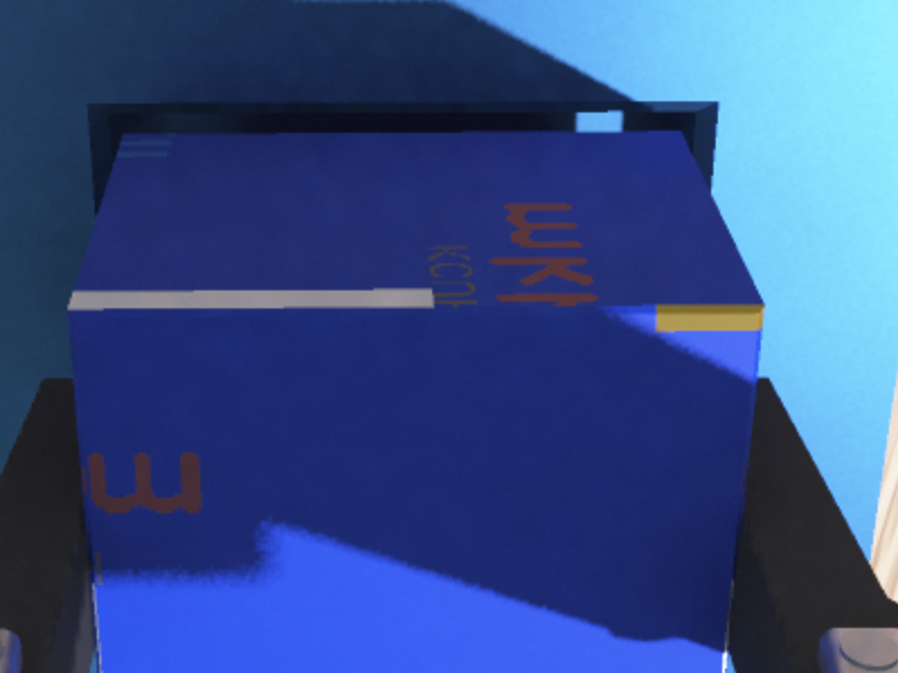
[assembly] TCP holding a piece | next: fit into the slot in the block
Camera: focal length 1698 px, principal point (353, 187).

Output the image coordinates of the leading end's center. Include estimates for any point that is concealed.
(400, 372)
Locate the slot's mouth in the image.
(400, 377)
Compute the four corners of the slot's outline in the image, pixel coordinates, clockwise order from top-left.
(106, 120), (699, 118), (659, 602), (139, 603)
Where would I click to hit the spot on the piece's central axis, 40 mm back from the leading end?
(412, 588)
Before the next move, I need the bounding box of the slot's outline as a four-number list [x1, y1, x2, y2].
[106, 118, 699, 603]
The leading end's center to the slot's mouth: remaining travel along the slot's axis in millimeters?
2.2 mm
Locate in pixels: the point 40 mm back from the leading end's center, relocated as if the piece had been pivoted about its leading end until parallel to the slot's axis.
(409, 588)
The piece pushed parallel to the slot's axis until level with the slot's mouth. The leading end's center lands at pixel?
(399, 363)
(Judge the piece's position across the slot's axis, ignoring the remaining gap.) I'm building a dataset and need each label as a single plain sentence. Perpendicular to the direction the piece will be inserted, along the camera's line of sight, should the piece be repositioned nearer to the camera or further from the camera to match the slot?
It should be repositioned further from the camera.
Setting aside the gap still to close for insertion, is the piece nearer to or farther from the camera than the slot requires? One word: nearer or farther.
nearer
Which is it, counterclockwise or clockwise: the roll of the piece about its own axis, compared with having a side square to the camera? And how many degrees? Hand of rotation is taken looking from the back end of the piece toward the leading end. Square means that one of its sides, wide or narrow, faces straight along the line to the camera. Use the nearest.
clockwise, 3 degrees
